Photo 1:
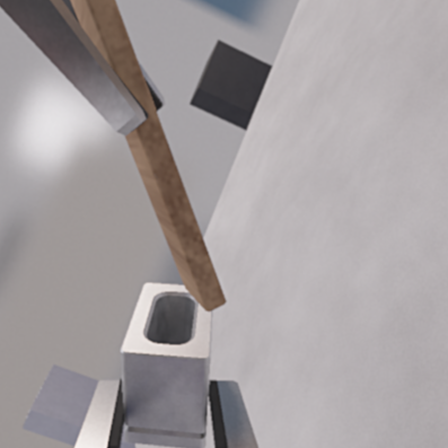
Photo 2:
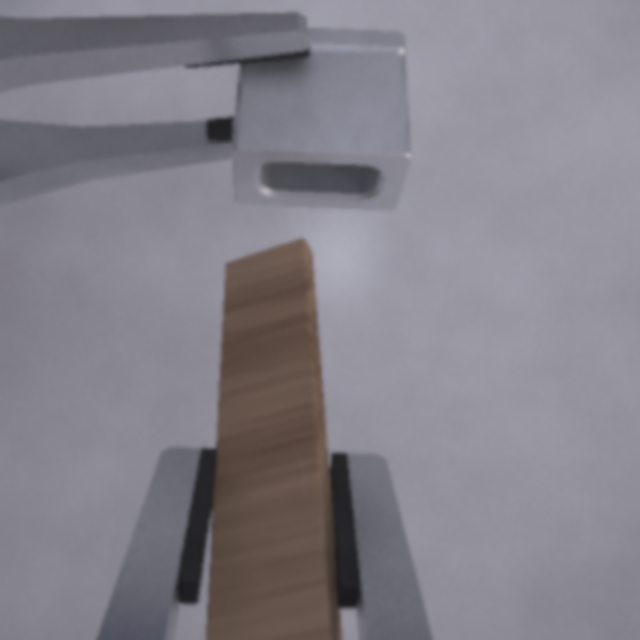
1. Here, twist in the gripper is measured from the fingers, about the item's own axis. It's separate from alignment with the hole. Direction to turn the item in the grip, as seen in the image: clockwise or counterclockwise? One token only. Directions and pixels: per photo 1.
clockwise
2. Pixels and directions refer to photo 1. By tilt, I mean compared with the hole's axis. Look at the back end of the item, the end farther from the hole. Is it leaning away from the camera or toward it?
Away
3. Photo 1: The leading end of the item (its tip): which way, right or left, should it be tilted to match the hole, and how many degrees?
Left, 21°
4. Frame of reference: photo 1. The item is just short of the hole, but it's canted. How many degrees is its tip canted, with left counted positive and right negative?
-21°
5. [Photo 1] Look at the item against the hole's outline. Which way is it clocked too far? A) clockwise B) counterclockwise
B
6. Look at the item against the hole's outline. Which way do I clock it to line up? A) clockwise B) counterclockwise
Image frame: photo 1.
A
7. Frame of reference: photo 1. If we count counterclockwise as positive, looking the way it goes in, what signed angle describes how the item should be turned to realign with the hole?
-24°
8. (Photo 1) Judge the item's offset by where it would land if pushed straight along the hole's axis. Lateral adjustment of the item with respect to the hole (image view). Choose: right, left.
Left
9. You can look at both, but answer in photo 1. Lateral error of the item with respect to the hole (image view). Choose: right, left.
Right
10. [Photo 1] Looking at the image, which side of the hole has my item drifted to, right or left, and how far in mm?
Right, 8 mm
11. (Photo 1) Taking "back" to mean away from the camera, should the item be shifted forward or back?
back
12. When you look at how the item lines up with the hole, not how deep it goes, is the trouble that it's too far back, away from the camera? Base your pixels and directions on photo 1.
No
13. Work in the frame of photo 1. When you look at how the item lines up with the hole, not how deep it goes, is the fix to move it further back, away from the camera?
Yes
